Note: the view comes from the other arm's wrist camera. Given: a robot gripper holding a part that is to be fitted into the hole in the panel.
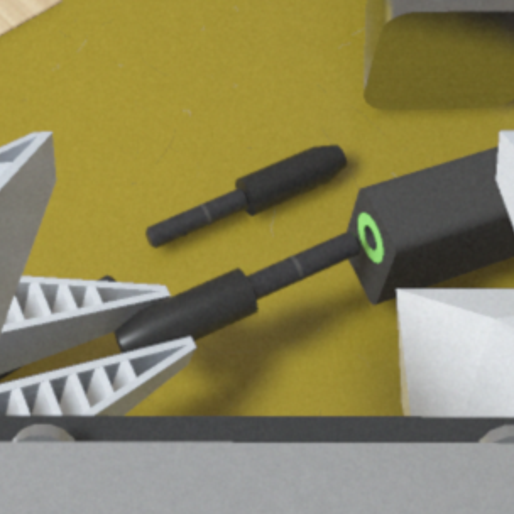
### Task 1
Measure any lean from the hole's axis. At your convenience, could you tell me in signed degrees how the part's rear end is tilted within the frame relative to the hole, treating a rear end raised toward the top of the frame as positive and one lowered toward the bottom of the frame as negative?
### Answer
-6°

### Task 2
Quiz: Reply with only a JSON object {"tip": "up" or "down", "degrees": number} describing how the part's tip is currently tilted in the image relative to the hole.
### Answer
{"tip": "up", "degrees": 6}

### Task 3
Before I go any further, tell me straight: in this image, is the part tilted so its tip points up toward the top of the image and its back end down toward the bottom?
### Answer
Yes
